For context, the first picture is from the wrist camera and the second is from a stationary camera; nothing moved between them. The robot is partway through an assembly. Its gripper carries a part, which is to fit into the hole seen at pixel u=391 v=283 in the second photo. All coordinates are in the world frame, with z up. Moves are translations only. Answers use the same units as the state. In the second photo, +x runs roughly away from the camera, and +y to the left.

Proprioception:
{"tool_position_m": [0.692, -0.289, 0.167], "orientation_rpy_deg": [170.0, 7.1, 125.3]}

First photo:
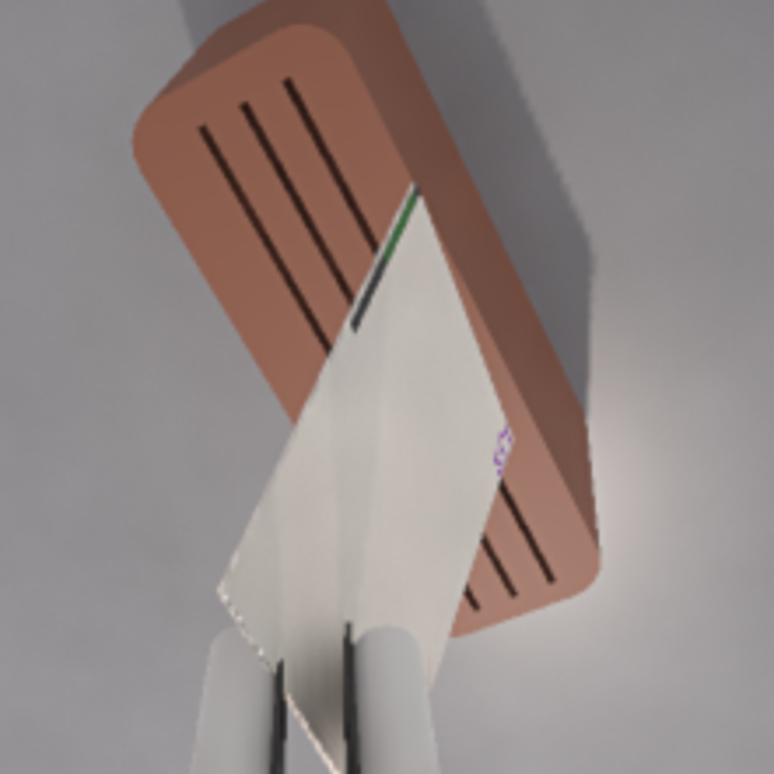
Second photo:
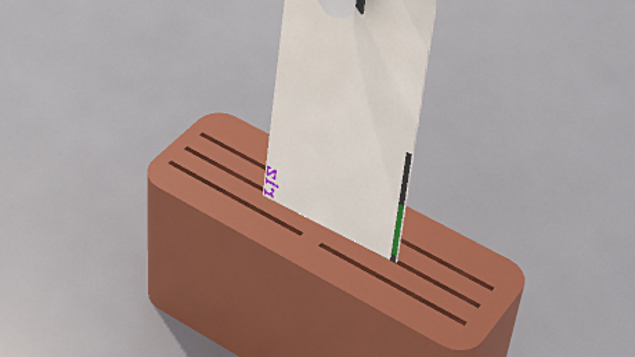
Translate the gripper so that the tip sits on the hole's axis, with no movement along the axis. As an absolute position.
[0.698, -0.311, 0.167]
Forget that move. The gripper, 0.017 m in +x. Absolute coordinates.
[0.709, -0.289, 0.167]
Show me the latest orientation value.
[170.0, 7.1, 125.3]
